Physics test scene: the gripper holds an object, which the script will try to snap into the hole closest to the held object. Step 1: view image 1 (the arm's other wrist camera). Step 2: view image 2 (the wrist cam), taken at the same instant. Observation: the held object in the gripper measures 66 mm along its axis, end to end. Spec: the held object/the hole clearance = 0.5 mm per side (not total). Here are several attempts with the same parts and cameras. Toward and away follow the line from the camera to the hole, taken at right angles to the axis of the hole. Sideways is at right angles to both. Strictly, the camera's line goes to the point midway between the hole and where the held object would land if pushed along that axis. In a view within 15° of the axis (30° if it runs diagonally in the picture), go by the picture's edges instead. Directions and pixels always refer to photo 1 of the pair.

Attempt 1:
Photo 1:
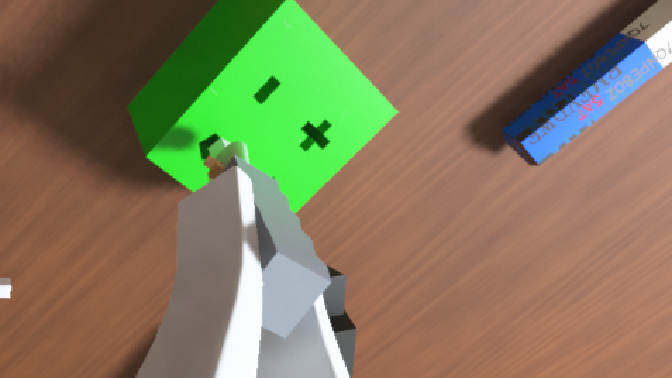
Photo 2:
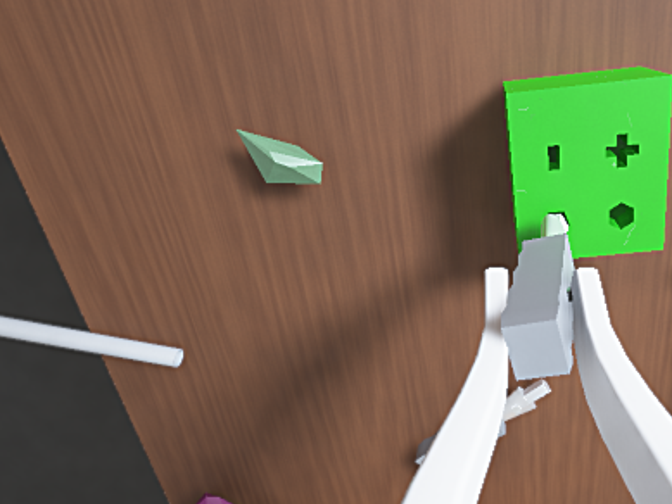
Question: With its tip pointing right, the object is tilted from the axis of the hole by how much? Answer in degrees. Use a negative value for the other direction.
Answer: 3
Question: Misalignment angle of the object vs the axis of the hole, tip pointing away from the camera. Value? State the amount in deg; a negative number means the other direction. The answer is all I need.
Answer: 9
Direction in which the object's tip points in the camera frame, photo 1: [-0.08, -0.45, 0.89]

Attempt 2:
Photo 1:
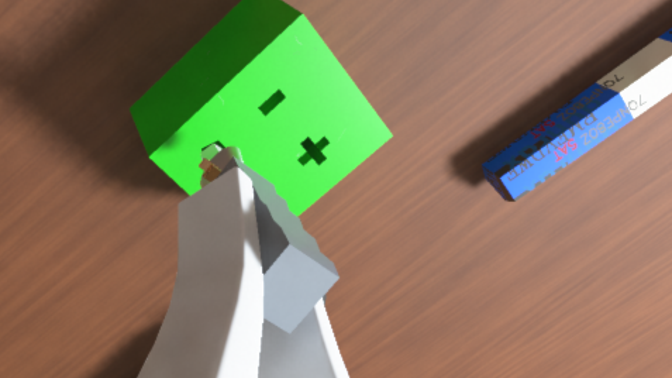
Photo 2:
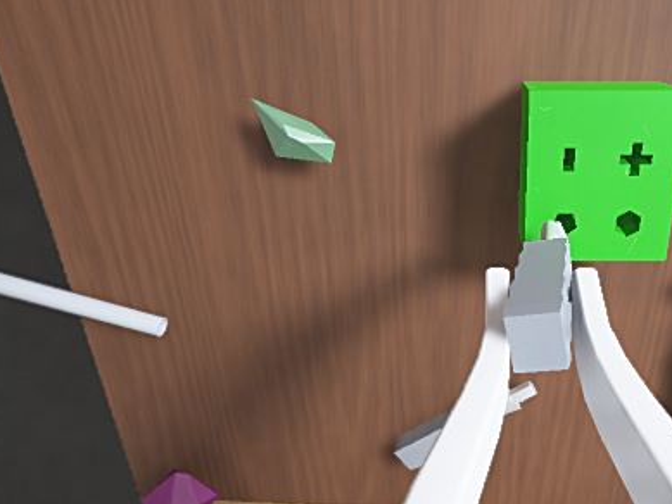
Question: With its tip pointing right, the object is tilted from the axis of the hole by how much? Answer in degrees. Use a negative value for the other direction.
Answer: 0
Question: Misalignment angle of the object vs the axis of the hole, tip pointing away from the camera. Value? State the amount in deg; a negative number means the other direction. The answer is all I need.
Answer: 9
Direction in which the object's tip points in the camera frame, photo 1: [-0.13, -0.42, 0.90]

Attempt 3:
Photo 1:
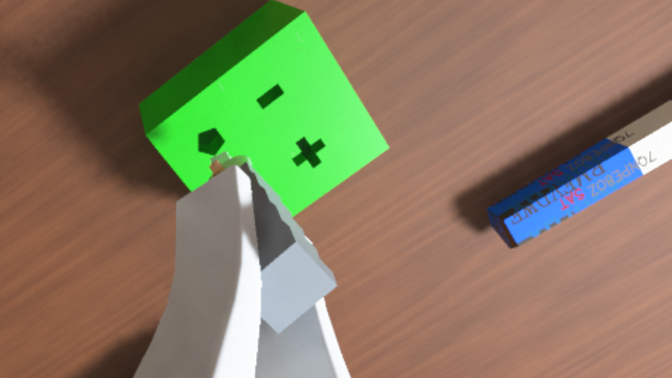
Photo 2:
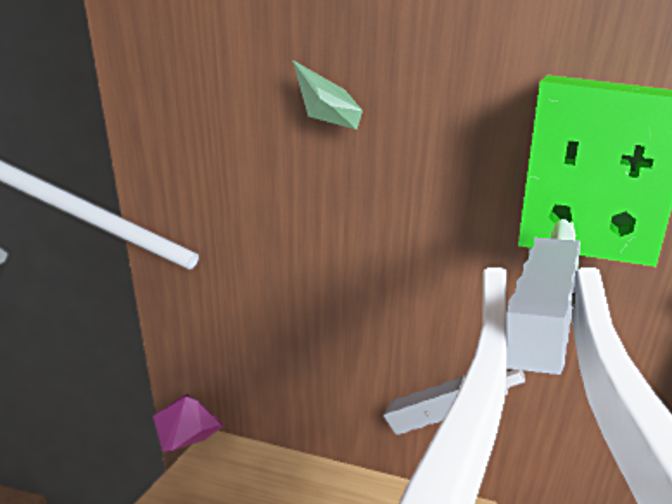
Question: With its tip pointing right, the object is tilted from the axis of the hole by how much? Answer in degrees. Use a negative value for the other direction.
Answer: 0
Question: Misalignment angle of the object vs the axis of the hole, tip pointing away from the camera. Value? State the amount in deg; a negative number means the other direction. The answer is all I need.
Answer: 3
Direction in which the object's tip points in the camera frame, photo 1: [-0.09, -0.39, 0.92]

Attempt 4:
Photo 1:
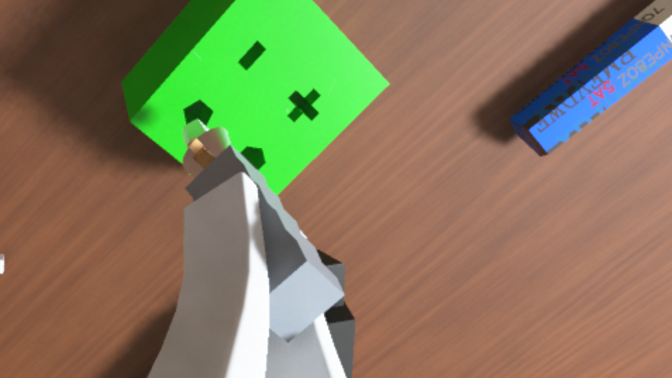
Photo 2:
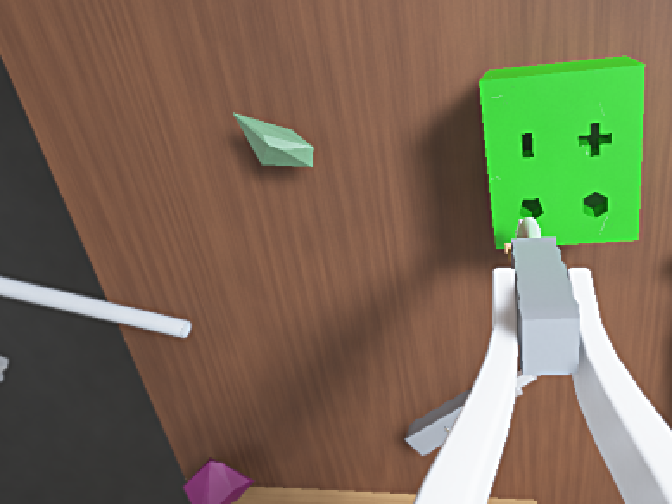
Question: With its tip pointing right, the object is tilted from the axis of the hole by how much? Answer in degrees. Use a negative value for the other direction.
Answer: -3
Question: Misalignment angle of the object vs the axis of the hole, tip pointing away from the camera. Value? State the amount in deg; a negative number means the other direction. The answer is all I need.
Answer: -4
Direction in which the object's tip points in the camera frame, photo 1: [-0.22, -0.53, 0.82]
